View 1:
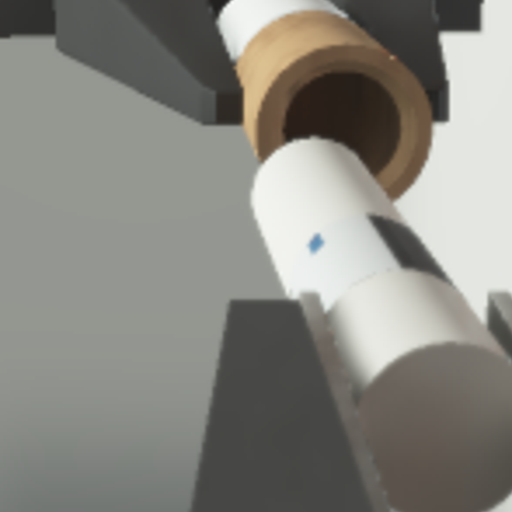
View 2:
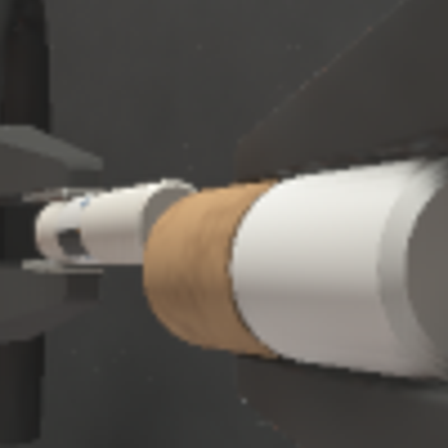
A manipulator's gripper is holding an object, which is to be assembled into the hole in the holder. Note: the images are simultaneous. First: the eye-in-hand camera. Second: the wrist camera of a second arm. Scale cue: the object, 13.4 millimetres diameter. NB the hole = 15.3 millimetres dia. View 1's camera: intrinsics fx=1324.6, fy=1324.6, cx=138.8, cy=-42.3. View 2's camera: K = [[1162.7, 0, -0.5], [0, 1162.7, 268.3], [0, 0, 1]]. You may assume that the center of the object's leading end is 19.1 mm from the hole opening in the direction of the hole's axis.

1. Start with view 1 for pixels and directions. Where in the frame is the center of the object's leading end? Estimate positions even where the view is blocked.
(310, 194)

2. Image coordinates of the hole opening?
(344, 132)

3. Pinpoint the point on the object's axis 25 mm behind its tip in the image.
(356, 273)

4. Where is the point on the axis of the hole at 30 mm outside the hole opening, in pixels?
(400, 204)

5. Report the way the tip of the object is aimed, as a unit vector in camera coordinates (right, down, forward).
[-0.04, -0.12, 0.99]

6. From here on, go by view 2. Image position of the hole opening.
(215, 268)

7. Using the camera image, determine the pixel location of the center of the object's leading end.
(175, 222)

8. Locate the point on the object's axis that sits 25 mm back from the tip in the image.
(120, 227)

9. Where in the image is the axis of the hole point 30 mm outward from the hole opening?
(138, 268)

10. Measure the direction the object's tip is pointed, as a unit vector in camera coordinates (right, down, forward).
[0.26, 0.00, -0.97]

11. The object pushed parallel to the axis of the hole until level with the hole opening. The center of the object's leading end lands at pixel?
(228, 217)

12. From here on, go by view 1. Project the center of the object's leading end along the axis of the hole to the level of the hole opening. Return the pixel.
(285, 149)

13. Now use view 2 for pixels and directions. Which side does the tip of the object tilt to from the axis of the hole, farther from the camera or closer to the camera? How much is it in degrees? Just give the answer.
0°

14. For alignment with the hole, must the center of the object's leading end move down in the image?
yes

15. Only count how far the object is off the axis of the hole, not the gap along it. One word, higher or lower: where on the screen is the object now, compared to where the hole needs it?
higher

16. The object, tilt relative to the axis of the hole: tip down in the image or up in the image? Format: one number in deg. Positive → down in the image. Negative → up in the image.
0

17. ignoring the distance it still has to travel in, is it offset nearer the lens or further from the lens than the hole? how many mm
further from the lens, 2.5 mm

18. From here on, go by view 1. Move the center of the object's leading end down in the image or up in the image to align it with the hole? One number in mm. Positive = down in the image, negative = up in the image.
-2.1

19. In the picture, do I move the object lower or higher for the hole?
Move it higher in the picture.
